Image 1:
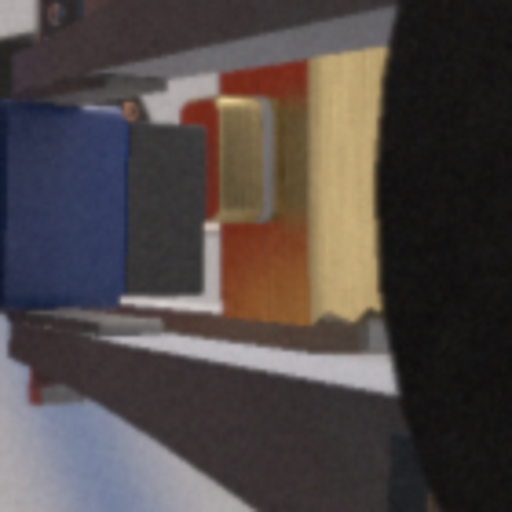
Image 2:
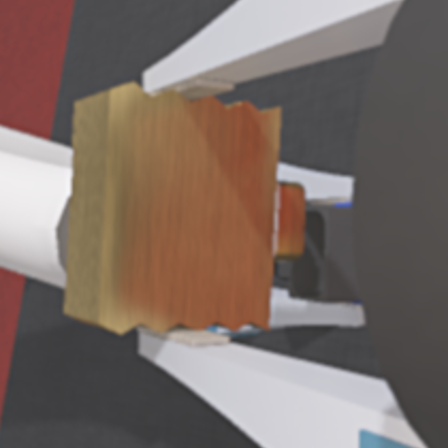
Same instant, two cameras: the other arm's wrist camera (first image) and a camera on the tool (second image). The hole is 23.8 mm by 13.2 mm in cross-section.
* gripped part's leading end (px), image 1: [199, 160]
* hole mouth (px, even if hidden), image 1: [171, 211]
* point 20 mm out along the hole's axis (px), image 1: [263, 213]
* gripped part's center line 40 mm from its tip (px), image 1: [365, 161]
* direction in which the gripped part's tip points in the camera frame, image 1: [-0.85, 0.02, -0.53]
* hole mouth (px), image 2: [307, 253]
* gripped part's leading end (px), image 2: [292, 221]
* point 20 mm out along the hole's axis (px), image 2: [249, 253]
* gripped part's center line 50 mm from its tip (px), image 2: [125, 209]
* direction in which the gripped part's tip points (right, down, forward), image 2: [0.88, 0.04, 0.47]
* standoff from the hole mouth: 8.3 mm
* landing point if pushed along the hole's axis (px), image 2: [316, 222]
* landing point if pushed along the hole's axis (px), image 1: [160, 157]
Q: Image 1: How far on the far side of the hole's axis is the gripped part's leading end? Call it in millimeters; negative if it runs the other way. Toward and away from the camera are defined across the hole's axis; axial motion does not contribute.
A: 3.5
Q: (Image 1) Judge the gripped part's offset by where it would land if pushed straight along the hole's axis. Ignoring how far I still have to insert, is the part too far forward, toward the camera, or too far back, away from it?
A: It's too far back.
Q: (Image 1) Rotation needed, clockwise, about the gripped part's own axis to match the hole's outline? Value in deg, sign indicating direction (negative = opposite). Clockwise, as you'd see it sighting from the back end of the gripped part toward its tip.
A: 0
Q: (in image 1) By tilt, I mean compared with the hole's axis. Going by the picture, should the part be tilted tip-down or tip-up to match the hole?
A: tip-up
